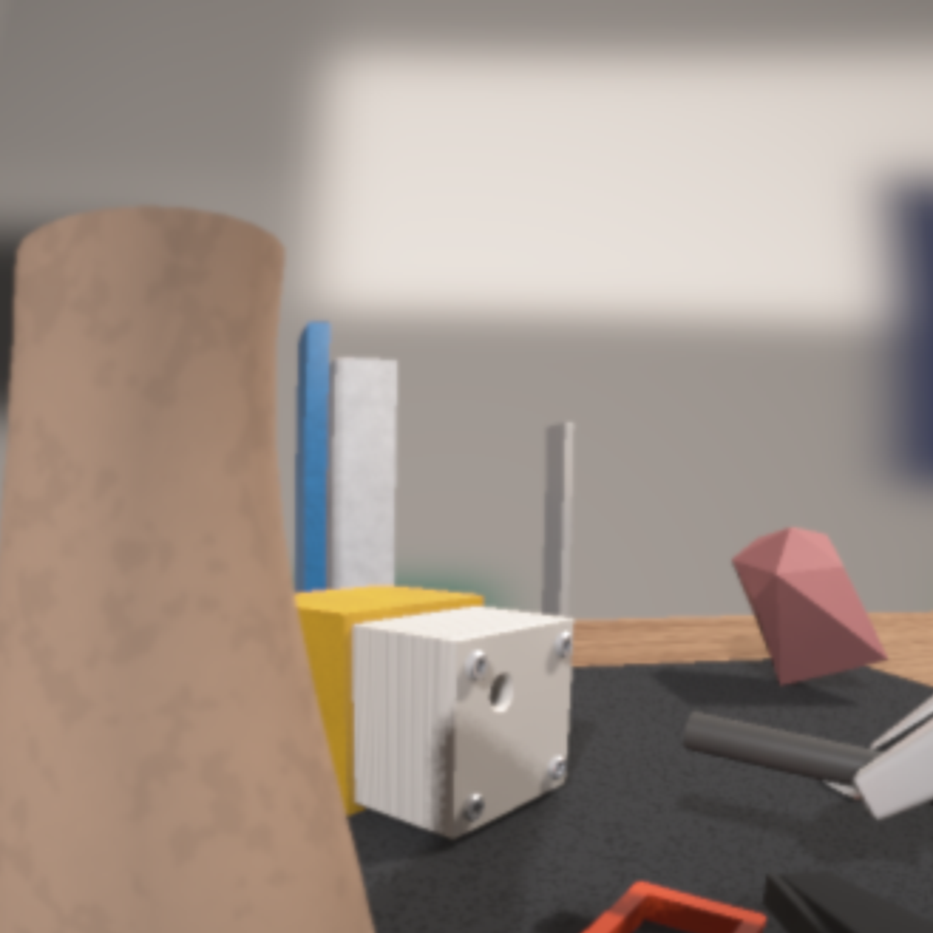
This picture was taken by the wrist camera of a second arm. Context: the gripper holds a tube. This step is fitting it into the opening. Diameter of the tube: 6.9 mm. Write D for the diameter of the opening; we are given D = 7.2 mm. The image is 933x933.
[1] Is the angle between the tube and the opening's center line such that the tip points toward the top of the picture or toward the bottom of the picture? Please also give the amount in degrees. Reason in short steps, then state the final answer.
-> Tip at (690, 730)
30 mm back along its center line: (850, 766)
If it were straight, that would be at (850, 762)
The difference has a component of 3.8 px toward the bottom of the picture
At about 5.96 px/mm, that's 3.8 / 5.96 = 0.6 mm
Its tail end leans asin(0.6 / 30) = 1° that way, so its tip points toward the top of the picture
=> up, 1 deg
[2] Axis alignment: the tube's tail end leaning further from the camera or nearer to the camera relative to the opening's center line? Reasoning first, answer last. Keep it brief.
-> If it were straight, the tube would be seen about 70° from end-on
It's seen about 73° from end-on
Its tail end leans 73 - 70 = 3° further from the camera, so its tip points nearer to the camera
=> further
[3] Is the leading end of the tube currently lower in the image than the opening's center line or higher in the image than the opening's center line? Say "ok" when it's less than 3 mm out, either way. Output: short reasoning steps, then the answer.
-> Tip at (690, 730), opening at (502, 692)
Gap along the axis ≈ 42.6 mm
Pushed straight in, it lands at (501, 692)
Its miss has a component of 0.4 px toward the bottom of the picture
Scale that way ≈ 4.75 px/mm
Offset = 0.4 / 4.75 = 0.1 mm
=> ok
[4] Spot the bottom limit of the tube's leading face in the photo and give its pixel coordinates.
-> (686, 749)
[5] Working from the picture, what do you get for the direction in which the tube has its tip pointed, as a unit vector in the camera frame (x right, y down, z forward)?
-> [-0.80, -0.17, 0.58]
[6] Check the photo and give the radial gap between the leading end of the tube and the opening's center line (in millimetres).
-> 0.1 mm
